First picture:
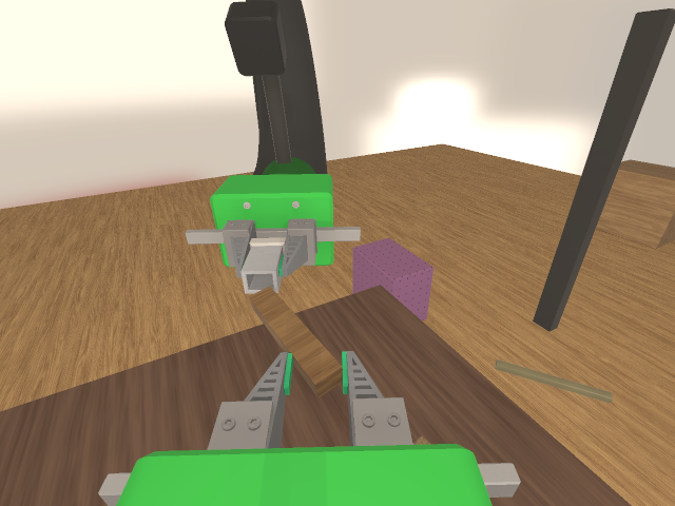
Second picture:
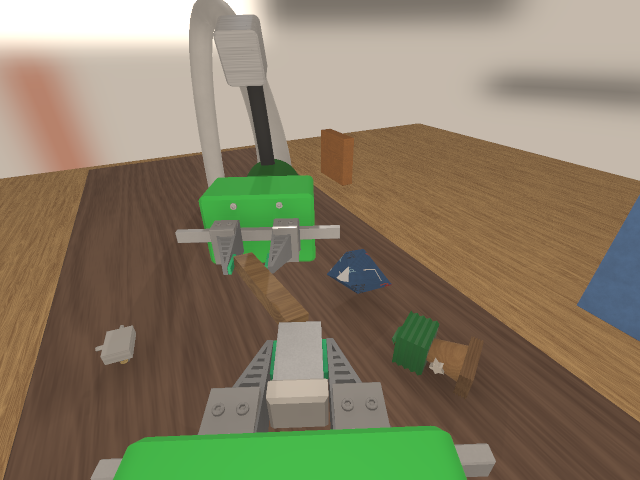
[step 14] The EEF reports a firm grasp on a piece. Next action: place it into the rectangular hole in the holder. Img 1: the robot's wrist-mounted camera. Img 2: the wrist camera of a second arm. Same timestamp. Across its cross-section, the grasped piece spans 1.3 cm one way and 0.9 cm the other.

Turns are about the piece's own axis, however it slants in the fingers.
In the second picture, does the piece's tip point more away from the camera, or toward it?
toward
